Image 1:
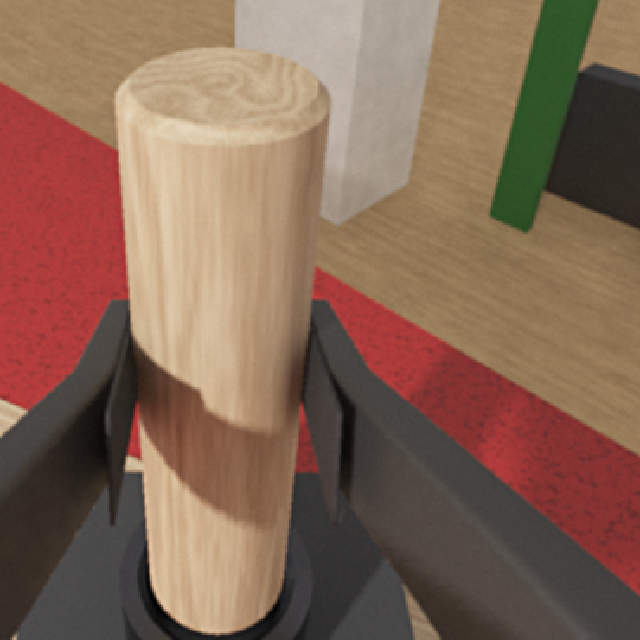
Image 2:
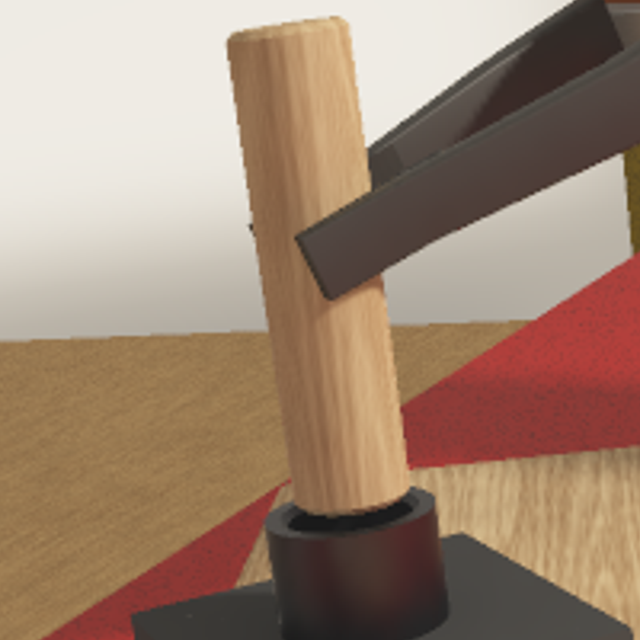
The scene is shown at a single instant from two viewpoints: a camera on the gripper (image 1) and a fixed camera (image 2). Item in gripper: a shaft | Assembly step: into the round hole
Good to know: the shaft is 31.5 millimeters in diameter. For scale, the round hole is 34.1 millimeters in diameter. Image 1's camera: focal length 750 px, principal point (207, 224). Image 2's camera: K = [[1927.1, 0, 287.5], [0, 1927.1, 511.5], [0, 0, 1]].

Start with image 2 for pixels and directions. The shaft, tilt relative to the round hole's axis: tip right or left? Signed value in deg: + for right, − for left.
0.0
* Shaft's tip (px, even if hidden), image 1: (217, 571)
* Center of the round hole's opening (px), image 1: (216, 571)
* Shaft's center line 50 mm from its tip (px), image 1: (218, 431)
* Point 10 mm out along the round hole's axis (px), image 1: (216, 547)
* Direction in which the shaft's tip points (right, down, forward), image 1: [0.00, 0.83, 0.56]
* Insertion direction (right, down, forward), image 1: [0.00, 0.83, 0.56]
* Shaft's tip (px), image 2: (352, 500)
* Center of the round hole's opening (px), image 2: (349, 510)
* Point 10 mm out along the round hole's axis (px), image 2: (344, 475)
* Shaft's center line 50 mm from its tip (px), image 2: (327, 318)
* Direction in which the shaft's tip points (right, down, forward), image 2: [0.14, 0.95, 0.28]
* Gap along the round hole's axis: 3 mm
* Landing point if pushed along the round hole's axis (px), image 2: (354, 509)
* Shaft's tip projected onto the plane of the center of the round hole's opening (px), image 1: (217, 577)
